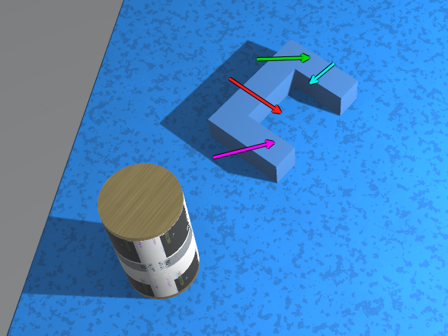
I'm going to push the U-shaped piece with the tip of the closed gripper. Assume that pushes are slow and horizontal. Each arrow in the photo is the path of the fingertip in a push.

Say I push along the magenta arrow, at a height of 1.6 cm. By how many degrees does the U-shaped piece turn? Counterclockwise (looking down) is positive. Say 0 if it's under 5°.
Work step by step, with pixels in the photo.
The push goes from (213, 157) to (272, 142).
In the photo, it goes mostly right.
The center of mass is at (277, 104).
The push's line passes below the center of mass.
Pushing right, below the center of mass, turns it counterclockwise.
Answer: 18
